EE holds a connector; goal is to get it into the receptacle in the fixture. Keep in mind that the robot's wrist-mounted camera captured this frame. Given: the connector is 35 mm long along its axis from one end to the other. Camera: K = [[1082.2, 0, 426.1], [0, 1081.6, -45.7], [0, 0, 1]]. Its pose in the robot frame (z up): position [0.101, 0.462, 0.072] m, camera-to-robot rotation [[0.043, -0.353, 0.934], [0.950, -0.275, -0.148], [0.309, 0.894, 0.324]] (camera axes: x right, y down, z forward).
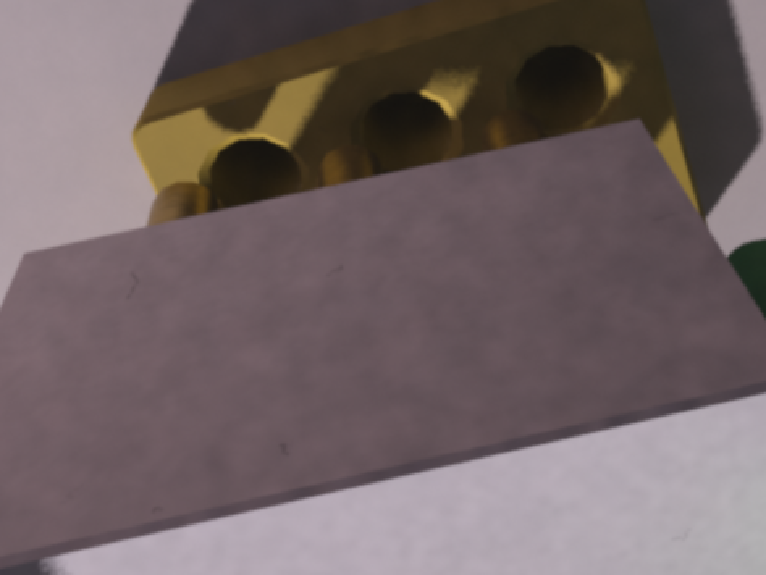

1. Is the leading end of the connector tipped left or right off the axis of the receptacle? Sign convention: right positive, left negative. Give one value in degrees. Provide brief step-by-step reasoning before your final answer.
Leading end at x=367, y=244
20 mm back along its center line: x=384, y=446
If it were straight, that would be at x=353, y=454
The difference has a component of 31.3 px right
At about 17.84 px/mm, that's 31.3 / 17.84 = 1.8 mm
Its back end leans asin(1.8 / 20) = 5° that way, so its leading end points left
Answer: -5
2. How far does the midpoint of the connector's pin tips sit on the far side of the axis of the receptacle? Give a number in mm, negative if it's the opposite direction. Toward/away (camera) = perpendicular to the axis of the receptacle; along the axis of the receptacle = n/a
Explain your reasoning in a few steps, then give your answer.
Leading end at x=367, y=244, receptacle at x=431, y=205
Gap along the axis ≈ 2.9 mm
Pushed straight in, it lands at x=369, y=221
Its miss has a component of 17.8 px farther from the camera
Scale that way ≈ 11.34 px/mm
Offset = 17.8 / 11.34 = 1.6 mm
Answer: 1.6
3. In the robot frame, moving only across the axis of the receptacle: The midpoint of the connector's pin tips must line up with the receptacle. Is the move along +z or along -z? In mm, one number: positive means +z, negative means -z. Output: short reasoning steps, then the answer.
Move right ≈ 4.7 mm, along [0.05, 0.94, 0.33]
Move farther from the camera ≈ -1.6 mm, along [-0.02, -0.33, 0.94]
z: 4.7 × 0.33 + -1.6 × 0.94 = 0.0 mm
Answer: 0.0
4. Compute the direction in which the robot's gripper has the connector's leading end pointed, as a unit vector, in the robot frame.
[0.99, -0.15, 0.00]
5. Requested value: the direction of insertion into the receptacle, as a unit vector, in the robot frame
[1.00, -0.06, 0.00]
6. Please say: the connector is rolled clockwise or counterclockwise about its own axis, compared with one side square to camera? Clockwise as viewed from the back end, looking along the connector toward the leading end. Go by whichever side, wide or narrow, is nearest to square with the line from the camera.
counterclockwise
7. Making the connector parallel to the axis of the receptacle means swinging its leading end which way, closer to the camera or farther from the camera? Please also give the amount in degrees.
closer, 1 deg
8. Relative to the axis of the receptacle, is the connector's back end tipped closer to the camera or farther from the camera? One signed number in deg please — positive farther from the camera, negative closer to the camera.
-1
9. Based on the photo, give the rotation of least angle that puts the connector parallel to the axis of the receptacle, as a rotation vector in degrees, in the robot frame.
[0, 0, 5]
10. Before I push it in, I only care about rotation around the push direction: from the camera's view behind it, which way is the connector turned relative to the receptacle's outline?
Clockwise
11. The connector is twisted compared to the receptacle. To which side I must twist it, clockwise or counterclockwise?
Counterclockwise
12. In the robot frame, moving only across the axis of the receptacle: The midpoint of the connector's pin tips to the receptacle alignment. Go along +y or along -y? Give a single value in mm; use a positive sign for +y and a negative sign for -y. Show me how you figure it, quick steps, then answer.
Move right ≈ 4.7 mm, along [0.05, 0.94, 0.33]
Move farther from the camera ≈ -1.6 mm, along [-0.02, -0.33, 0.94]
y: 4.7 × 0.94 + -1.6 × -0.33 = 4.9 mm
Answer: 4.9
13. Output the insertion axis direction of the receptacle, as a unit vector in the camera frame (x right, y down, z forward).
[-0.01, -0.34, 0.94]
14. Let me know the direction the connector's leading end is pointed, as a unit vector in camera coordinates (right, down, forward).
[-0.10, -0.31, 0.94]
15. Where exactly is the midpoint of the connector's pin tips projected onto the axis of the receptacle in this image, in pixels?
x=432, y=227
